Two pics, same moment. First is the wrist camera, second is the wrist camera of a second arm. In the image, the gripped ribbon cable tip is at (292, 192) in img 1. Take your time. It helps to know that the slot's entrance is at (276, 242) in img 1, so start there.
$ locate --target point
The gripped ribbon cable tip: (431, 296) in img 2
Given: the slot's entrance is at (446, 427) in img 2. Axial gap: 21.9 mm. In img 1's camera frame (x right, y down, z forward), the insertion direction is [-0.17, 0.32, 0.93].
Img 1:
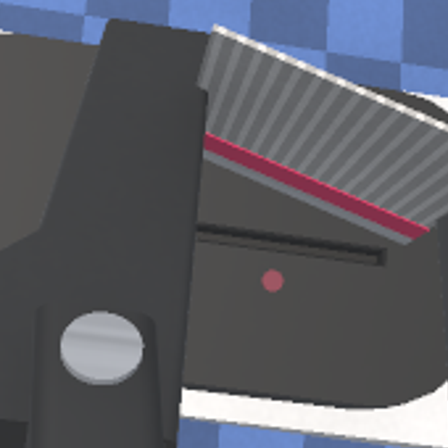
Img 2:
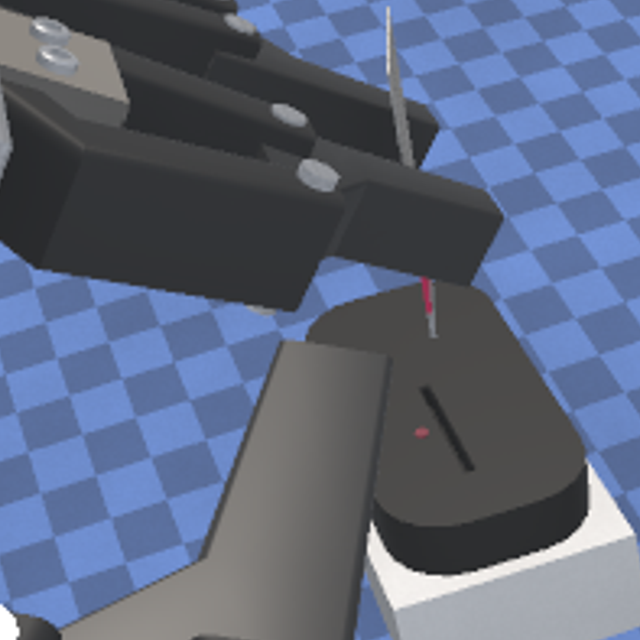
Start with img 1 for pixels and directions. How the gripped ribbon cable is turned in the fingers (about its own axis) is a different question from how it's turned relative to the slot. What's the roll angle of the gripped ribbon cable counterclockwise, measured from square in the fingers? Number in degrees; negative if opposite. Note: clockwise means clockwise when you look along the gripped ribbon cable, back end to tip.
-16
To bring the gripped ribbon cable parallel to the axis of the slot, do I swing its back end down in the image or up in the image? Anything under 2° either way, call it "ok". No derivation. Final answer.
ok
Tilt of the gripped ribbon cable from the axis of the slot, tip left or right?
Right
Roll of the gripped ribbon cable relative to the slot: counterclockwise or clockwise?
Clockwise
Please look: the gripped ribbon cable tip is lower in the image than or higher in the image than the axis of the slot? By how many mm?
1.1 mm higher
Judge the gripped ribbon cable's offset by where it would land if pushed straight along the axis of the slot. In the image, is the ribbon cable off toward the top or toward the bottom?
Top
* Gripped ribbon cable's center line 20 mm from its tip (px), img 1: (326, 151)
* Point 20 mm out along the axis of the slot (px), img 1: (309, 209)
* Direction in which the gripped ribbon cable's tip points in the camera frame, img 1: [-0.14, 0.30, 0.94]
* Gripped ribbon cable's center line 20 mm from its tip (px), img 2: (410, 171)
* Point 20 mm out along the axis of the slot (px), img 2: (430, 315)
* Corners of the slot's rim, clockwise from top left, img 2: (420, 388), (427, 385), (473, 468), (465, 471)
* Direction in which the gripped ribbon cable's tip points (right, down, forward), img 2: [0.09, 0.83, 0.54]
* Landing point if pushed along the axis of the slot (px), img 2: (447, 418)
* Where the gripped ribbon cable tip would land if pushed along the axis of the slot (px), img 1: (259, 231)
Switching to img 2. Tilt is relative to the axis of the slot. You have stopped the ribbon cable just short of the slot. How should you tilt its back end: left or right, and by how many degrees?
Right, 2°
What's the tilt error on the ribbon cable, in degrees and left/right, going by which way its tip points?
2° right
